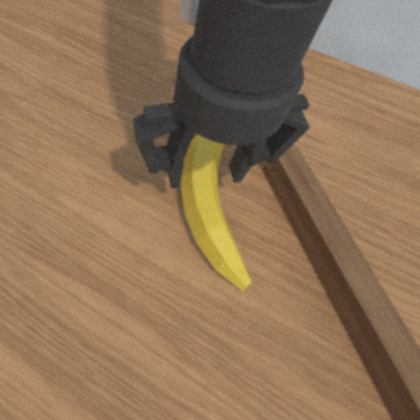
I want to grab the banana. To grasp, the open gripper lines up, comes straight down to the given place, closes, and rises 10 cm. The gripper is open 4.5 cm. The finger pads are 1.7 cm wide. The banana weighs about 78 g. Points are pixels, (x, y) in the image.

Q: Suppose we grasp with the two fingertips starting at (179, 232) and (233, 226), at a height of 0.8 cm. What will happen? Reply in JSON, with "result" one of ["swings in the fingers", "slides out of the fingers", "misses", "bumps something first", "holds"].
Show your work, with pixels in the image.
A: Way in: clear.
The fingers overlap it by 1.9 cm from their tips.
Width at the pads: 3.2 cm
Once gripped, the pads press on it about 5° from head-on.
Weight: about 78 g
Center of mass: (208, 188), 3.8 cm horizontally from the middle of where it's gripped
The pads can hold that.
Answer: {"result": "holds"}
